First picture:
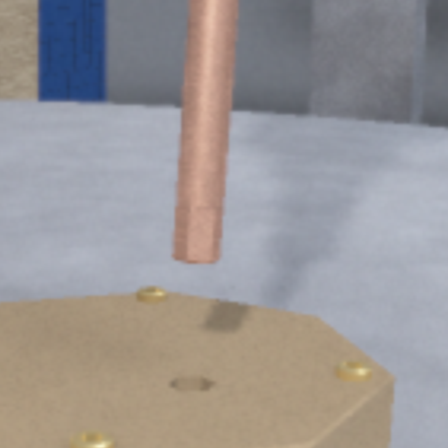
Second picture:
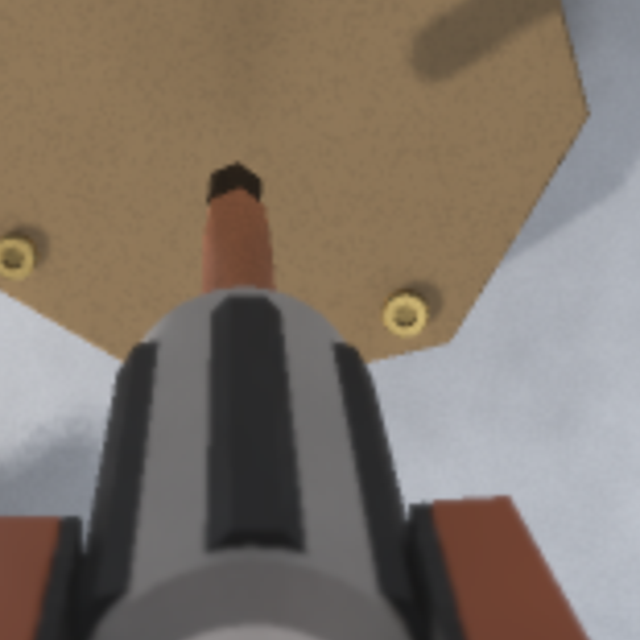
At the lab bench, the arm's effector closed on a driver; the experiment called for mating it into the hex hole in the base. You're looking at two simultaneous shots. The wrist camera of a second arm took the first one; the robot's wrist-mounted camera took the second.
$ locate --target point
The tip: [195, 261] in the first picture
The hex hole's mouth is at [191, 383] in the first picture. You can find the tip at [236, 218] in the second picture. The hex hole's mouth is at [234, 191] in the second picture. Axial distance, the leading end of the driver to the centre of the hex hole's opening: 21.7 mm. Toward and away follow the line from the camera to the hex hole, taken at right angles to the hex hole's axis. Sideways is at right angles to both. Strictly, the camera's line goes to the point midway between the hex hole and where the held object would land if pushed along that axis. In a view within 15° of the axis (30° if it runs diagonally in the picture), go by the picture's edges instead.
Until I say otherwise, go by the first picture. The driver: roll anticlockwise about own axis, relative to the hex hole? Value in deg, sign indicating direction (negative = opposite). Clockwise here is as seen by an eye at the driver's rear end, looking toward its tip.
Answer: -1.3
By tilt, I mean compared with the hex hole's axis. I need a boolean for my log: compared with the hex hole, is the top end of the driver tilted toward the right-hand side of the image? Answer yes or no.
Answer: yes
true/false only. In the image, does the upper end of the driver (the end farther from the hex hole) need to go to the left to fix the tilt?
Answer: true
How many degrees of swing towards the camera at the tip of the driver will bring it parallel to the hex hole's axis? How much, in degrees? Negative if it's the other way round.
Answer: -6.3
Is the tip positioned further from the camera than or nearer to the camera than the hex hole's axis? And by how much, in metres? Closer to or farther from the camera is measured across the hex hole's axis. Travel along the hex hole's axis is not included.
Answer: further, 0.0031 m
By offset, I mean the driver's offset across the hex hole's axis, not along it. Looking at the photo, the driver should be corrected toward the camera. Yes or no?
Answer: Yes
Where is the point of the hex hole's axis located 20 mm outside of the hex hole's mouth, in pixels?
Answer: [193, 275]
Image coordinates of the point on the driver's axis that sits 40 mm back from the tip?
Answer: [211, 32]
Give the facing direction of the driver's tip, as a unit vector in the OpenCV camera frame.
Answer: [-0.07, 0.97, 0.25]
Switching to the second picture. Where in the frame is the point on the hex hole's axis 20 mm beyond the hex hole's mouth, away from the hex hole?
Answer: [218, 228]
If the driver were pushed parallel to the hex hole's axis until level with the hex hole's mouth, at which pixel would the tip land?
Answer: [252, 179]
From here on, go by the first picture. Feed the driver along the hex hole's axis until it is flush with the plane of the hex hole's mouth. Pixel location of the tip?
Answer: [194, 377]
